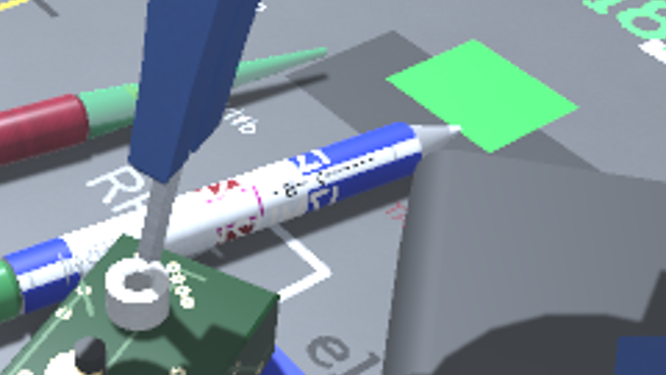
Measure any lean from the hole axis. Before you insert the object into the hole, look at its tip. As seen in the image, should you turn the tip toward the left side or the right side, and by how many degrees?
The right side, 9 degrees
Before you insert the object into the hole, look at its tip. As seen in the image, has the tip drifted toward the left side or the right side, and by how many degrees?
The left side, 9 degrees
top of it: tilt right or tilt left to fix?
left
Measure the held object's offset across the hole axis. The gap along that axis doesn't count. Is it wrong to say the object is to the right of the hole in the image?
No
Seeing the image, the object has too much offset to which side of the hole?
The right
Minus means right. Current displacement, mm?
-1.4 mm
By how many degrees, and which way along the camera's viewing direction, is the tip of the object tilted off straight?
4° away from the camera
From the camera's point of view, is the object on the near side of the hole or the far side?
The far side.
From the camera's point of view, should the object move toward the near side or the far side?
Toward the near side.
